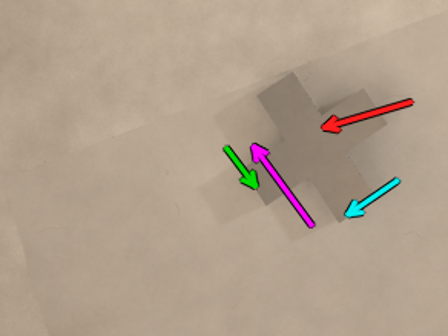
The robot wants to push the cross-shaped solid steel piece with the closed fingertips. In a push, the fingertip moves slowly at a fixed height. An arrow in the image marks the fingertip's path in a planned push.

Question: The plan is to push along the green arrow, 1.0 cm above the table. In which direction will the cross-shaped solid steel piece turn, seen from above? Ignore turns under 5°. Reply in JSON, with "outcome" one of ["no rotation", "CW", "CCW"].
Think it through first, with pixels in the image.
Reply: The push goes from (226, 148) to (255, 185).
In the image, it goes mostly down.
The center of mass is at (315, 145).
The push's line passes left of the center of mass.
Pushing down, left of the center of mass, turns it counterclockwise.
Answer: {"outcome": "CCW"}
